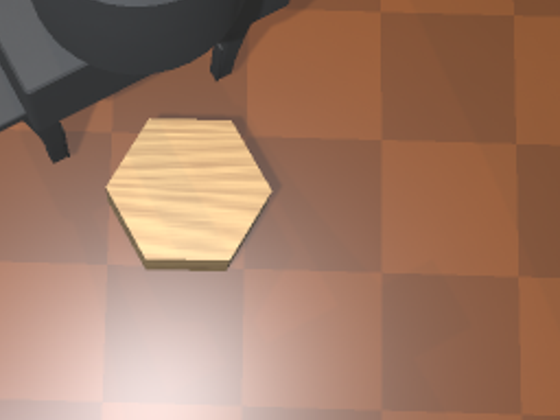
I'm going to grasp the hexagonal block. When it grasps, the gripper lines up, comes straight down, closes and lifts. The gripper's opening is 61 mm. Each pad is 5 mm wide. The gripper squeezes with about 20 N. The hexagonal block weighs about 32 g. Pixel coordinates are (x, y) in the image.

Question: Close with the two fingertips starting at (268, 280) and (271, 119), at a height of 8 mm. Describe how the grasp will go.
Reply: It slips out as the fingers close.
